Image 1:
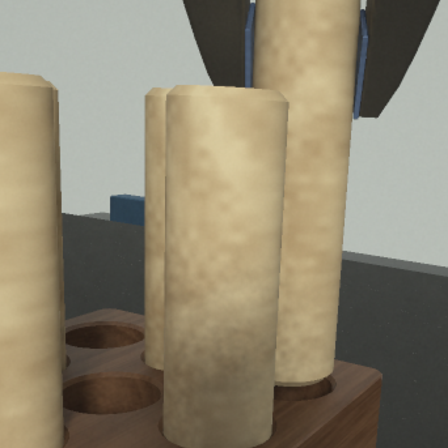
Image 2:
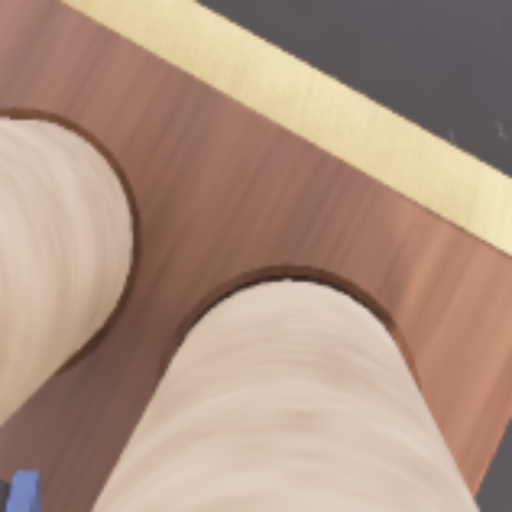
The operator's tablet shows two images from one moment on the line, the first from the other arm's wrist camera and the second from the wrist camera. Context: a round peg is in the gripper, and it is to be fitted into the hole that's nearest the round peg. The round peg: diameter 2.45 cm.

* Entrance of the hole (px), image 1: (286, 380)
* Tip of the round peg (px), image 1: (287, 371)
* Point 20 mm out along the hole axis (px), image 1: (290, 308)
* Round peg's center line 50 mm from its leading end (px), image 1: (297, 183)
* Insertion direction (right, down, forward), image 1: [-0.06, 0.97, 0.25]
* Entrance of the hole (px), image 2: (287, 409)
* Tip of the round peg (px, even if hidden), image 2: (288, 413)
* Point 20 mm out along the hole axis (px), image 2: (286, 452)
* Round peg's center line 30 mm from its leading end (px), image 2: (287, 486)
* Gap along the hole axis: 2.5 mm
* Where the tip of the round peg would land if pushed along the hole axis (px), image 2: (288, 409)
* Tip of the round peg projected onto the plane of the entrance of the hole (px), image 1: (286, 380)
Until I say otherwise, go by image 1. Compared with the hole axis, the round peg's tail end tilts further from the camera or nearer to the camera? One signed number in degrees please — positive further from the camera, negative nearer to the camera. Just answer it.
0
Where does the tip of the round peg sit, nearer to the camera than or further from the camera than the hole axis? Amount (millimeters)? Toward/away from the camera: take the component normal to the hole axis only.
0.0 mm
